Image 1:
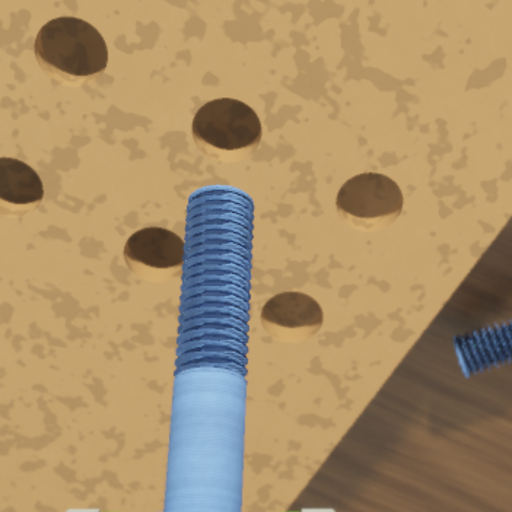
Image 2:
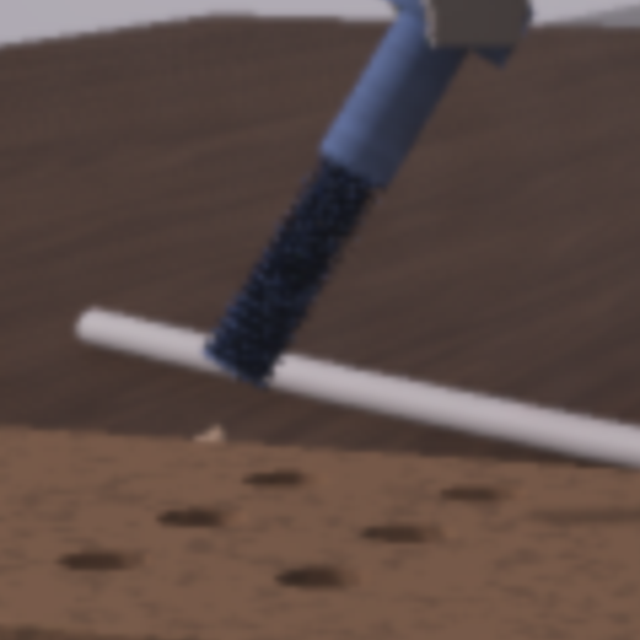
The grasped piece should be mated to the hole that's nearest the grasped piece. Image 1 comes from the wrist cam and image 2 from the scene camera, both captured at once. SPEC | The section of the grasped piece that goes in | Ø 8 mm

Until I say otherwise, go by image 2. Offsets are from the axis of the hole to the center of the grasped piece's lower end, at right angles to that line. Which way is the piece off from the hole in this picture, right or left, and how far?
Right, 2.7 mm
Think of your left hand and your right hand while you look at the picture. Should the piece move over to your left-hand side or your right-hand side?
It should move over to the left-hand side.
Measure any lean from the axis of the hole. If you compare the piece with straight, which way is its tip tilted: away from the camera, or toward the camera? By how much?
Toward the camera, 3 degrees
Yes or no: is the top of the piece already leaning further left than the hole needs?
no
